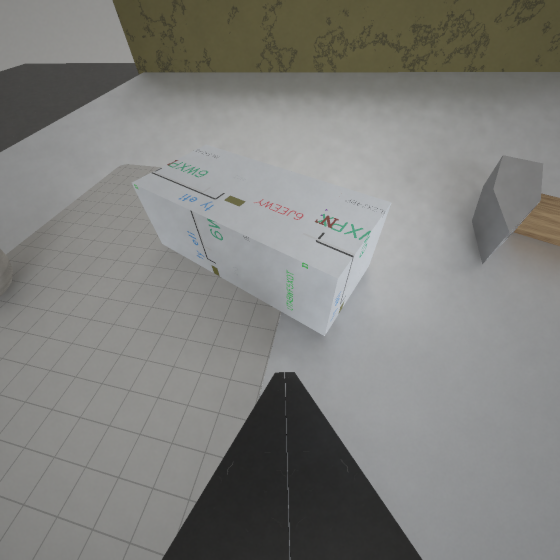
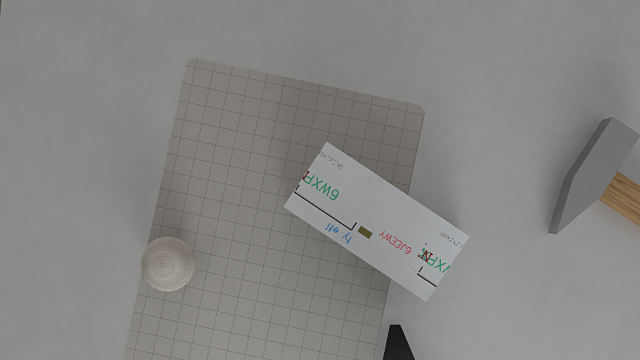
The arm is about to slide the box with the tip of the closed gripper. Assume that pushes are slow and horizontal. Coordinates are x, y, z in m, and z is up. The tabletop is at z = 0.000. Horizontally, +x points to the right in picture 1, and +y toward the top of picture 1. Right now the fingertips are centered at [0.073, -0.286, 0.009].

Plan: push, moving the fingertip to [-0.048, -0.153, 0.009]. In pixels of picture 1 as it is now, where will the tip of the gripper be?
[145, 224]

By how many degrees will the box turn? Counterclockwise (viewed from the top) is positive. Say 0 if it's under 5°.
0
